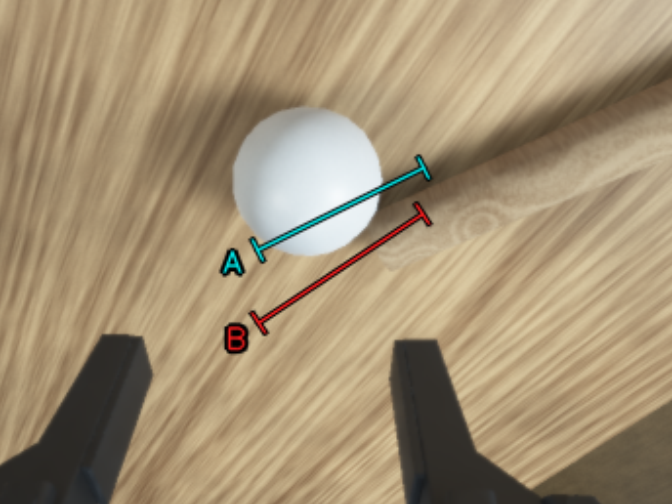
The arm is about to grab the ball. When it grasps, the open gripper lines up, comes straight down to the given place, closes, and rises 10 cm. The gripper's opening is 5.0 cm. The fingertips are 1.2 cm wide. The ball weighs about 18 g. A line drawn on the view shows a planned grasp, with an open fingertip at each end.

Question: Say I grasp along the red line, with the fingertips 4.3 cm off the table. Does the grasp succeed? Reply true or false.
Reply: false
